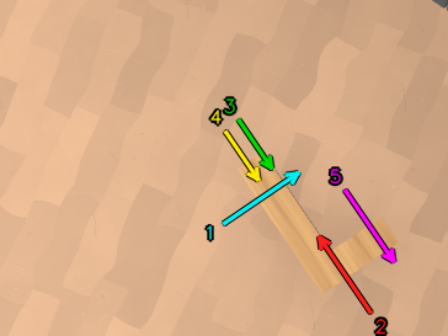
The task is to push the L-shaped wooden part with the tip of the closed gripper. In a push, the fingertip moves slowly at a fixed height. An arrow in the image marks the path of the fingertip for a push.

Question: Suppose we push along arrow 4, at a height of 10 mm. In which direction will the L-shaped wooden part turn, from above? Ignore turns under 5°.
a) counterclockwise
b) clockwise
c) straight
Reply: c
